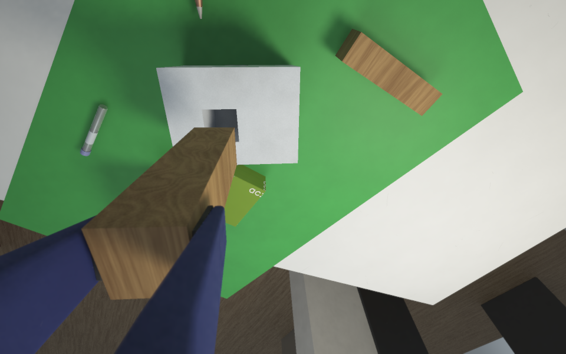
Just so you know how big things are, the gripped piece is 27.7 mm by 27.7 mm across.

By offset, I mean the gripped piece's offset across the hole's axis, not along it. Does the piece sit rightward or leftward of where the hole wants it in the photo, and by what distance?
Rightward, 3.1 mm
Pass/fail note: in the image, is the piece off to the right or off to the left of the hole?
Off to the right
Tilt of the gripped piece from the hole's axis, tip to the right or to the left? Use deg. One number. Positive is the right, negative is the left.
-0.1
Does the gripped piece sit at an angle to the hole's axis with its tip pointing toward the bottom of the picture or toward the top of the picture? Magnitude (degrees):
Down, 0.8 degrees
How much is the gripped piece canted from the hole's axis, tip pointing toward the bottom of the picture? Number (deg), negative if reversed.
0.8
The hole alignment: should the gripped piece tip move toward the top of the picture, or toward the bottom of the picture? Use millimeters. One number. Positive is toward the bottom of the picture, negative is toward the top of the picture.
-4.3
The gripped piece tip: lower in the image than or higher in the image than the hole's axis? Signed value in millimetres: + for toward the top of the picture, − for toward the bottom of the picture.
-4.3
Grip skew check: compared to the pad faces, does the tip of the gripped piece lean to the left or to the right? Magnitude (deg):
0.0 degrees
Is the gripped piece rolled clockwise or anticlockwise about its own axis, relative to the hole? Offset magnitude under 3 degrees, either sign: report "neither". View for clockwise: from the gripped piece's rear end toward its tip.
neither
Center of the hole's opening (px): [221, 126]
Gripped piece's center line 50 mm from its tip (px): [199, 175]
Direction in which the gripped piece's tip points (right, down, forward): [-0.06, -0.42, 0.90]
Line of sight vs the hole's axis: 17.5 degrees
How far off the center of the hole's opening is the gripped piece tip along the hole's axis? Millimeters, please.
Can't tell exactly from this far: roughly 31 to 54 mm. A closer look would settle it.
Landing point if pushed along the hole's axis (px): [225, 131]
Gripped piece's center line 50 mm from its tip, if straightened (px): [199, 176]
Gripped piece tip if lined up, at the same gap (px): [211, 140]
